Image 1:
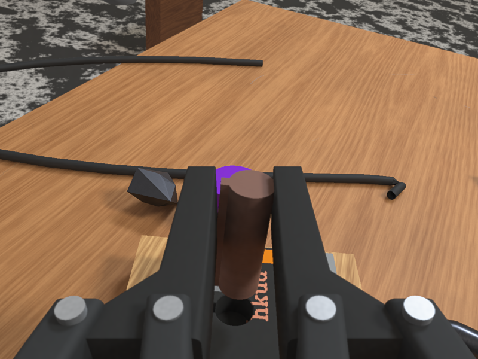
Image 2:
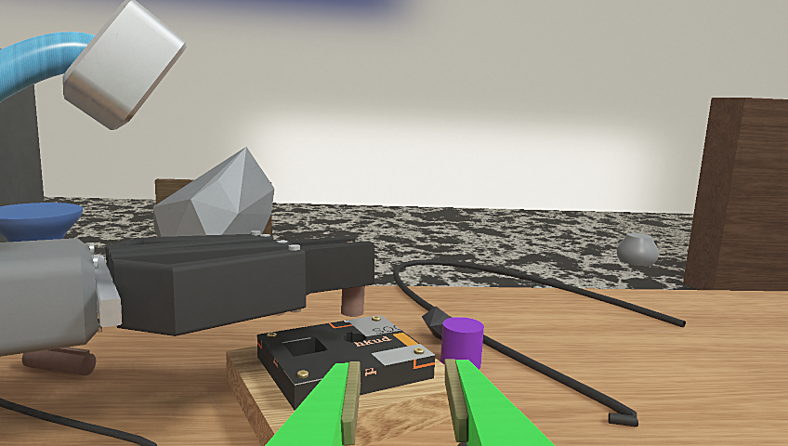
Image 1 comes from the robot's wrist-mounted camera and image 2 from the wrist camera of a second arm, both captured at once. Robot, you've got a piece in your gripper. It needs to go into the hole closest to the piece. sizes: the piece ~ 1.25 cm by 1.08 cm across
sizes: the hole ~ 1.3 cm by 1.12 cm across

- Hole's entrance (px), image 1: (234, 308)
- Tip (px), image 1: (238, 283)
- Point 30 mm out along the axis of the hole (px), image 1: (245, 233)
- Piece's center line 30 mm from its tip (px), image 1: (250, 195)
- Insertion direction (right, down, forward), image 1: [-0.11, 0.79, 0.61]
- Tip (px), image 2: (352, 312)
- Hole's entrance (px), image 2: (354, 337)
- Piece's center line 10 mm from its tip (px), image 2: (353, 292)
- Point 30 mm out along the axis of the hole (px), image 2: (356, 278)
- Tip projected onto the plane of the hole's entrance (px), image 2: (351, 337)
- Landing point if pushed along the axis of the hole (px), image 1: (233, 313)
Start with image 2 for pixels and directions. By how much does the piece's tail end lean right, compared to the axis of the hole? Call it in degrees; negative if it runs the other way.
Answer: 1.3
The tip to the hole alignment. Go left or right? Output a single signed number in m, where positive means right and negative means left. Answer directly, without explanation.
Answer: 0.0014
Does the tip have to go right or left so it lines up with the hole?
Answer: Right
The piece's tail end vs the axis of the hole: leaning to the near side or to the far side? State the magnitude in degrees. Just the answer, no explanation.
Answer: Far side, 0.9°
